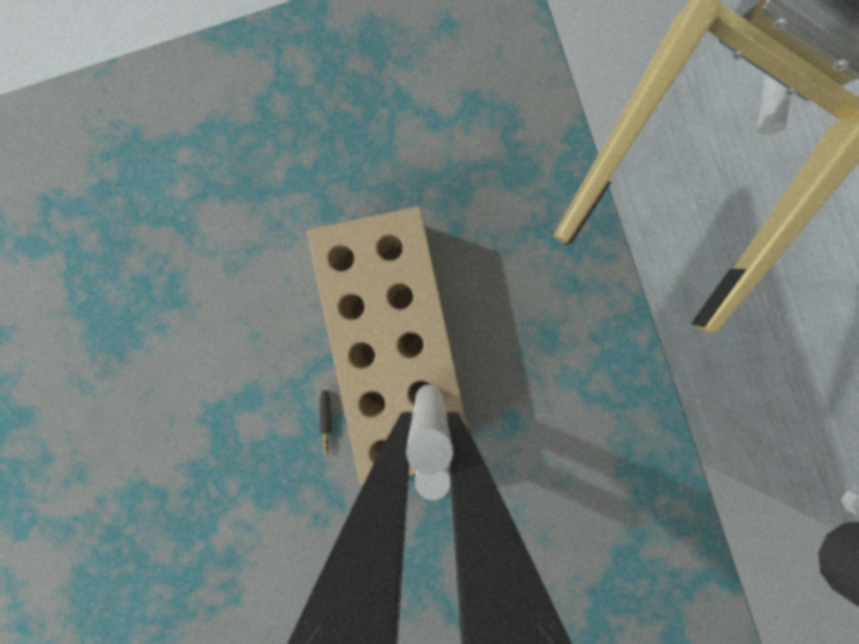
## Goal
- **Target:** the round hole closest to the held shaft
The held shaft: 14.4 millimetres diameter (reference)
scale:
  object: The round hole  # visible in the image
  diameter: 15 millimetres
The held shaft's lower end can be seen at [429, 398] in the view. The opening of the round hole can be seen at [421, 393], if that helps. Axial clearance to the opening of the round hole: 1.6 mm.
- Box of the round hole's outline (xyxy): [408, 380, 434, 407]
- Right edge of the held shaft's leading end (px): [442, 398]
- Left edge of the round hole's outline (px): [408, 393]
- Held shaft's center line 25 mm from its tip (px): [429, 407]
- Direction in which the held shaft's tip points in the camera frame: [0.00, 0.01, 1.00]
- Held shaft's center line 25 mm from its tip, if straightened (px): [429, 407]
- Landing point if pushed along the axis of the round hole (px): [429, 397]
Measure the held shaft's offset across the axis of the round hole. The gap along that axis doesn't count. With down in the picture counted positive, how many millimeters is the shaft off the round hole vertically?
2.1 mm
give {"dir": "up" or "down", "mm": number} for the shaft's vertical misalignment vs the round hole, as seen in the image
{"dir": "down", "mm": 2.1}
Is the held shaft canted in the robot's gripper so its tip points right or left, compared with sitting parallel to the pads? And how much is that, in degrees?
0.0°
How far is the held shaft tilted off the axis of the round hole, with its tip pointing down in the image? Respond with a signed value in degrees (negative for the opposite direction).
0.0
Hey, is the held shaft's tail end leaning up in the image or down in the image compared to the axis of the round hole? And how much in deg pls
0.0°
